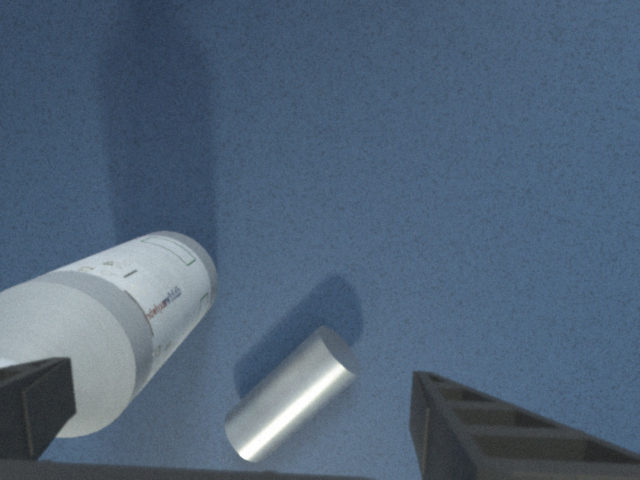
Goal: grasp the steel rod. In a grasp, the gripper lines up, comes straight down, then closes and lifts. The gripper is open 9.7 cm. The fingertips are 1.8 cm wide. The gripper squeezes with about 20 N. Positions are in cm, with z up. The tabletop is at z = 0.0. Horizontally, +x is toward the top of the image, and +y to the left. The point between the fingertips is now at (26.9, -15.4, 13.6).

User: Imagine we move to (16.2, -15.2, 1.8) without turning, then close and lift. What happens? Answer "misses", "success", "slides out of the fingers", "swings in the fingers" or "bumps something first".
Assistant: slides out of the fingers
